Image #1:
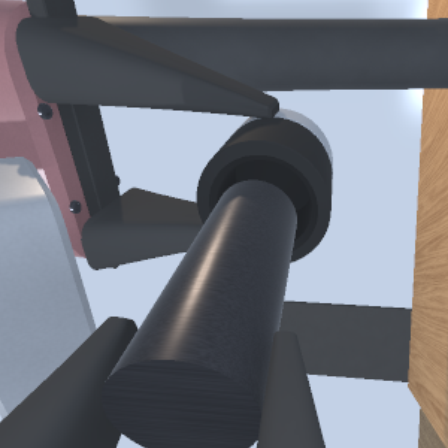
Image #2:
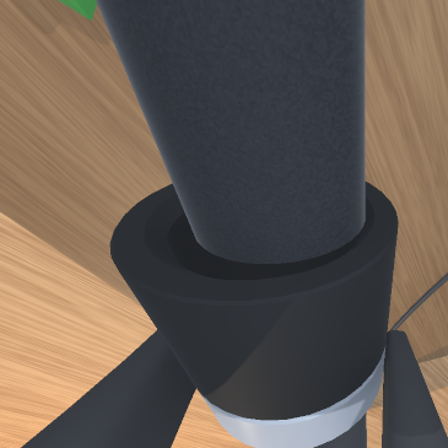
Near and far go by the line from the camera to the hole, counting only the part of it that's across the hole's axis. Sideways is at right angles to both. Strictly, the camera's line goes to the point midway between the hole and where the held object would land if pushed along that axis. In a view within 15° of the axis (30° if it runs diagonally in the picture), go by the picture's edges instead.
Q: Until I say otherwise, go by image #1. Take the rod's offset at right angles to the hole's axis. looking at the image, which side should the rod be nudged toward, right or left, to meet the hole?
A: right
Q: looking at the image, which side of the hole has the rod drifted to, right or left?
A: left
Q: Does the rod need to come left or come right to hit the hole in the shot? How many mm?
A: Right, 0.8 mm
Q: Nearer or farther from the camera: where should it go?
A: nearer
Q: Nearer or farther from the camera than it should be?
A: farther
